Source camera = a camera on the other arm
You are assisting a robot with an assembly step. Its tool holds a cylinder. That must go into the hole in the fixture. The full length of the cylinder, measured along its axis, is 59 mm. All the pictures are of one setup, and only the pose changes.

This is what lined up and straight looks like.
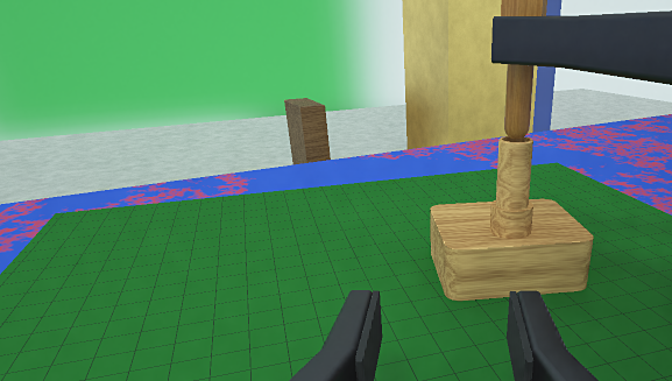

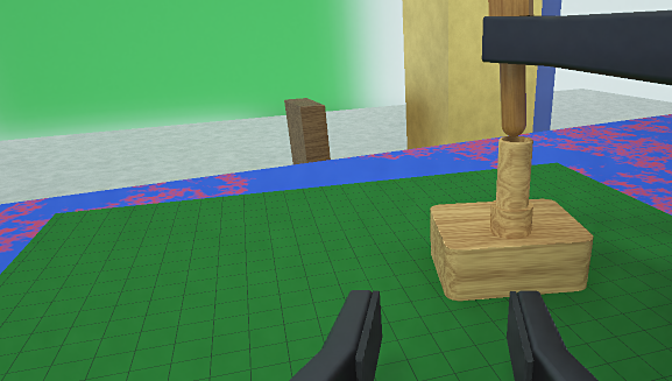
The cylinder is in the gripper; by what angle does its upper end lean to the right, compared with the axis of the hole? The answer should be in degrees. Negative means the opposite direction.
-5

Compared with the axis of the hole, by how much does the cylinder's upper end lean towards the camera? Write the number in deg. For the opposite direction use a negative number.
-3

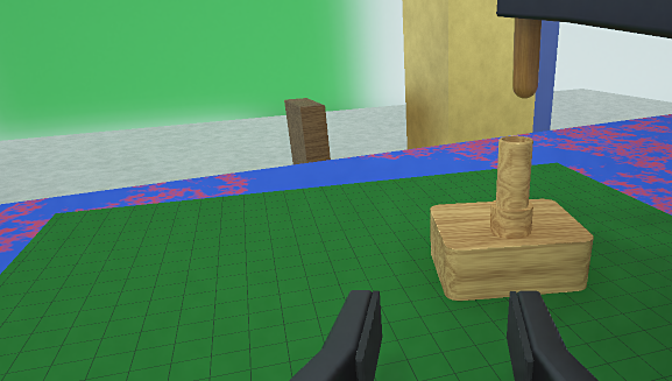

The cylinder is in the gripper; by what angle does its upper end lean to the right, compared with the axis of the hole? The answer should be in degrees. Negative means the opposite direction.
-1

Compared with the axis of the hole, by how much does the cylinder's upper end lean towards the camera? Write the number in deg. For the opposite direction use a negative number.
2

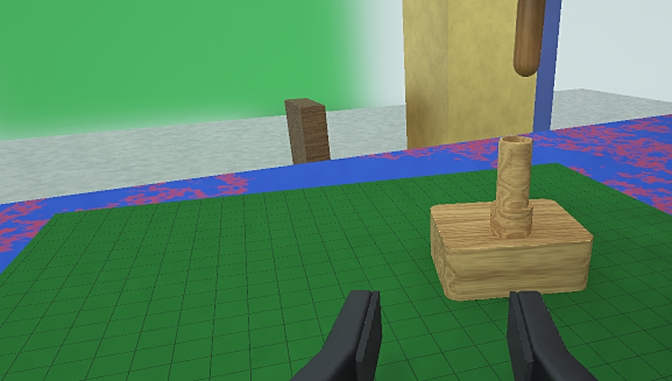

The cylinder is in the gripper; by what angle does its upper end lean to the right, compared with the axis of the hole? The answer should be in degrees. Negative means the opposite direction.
1

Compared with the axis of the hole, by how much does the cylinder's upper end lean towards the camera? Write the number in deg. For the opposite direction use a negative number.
-2

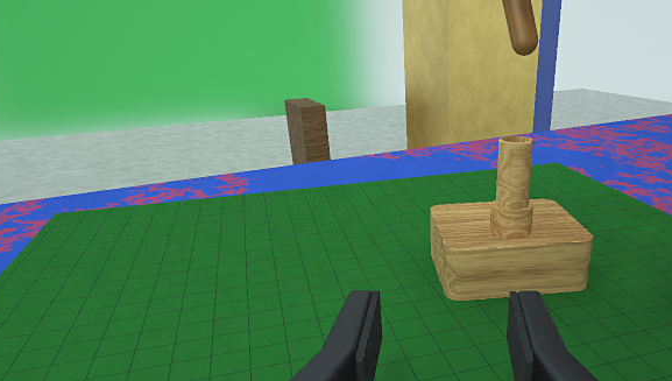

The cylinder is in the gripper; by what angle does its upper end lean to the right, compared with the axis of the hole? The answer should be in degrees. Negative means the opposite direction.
-16

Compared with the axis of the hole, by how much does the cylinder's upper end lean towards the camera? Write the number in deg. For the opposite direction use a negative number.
-11

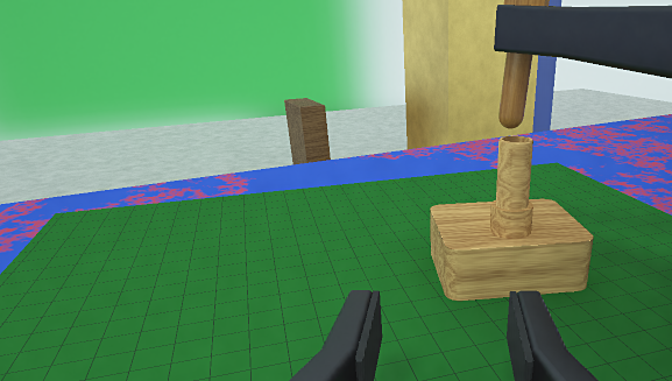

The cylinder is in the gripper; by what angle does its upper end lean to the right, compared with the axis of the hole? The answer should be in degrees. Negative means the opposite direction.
5

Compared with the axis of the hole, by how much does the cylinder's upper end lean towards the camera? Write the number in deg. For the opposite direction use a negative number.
-4

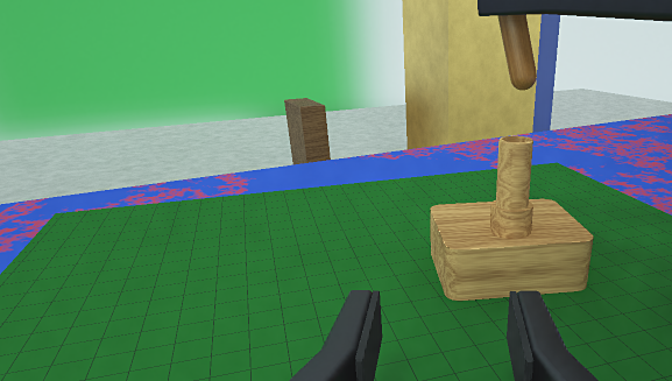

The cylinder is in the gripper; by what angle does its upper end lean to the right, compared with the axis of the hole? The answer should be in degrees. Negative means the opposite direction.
-15

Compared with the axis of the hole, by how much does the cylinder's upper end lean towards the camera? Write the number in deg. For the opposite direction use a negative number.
-8

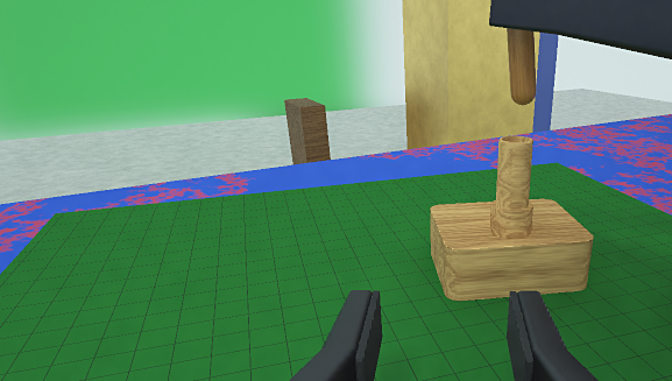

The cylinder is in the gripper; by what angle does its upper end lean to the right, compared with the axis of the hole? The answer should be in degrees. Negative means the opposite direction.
-7

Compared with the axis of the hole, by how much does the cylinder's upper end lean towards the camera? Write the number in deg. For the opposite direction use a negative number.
-1
